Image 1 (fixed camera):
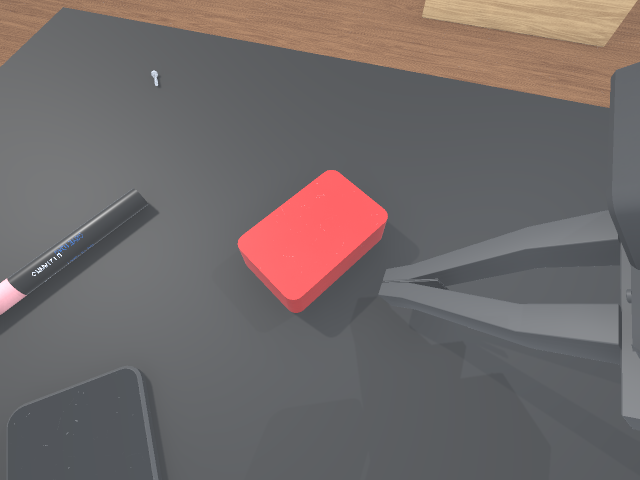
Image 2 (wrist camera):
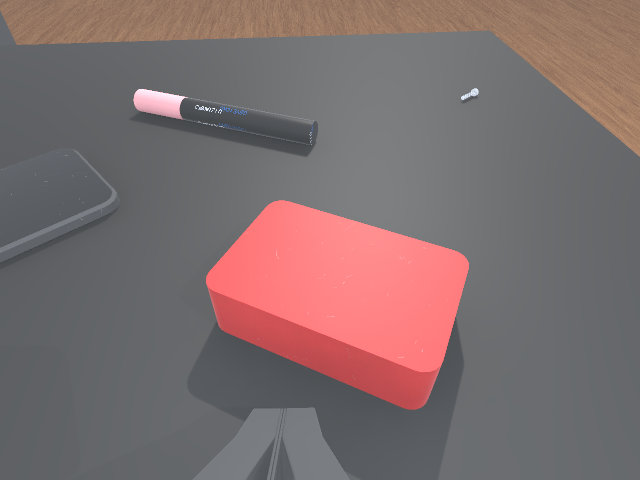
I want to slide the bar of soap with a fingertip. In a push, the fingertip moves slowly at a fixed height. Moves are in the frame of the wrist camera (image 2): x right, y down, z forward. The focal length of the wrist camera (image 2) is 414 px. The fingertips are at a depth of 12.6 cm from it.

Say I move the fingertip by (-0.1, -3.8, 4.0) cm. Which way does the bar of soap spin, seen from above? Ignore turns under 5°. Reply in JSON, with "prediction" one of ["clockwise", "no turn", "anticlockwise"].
{"prediction": "clockwise"}

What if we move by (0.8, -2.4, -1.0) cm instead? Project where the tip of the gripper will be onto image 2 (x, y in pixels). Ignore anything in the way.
(311, 365)

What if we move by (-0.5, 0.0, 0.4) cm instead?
(268, 427)

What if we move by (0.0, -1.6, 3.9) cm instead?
(292, 348)
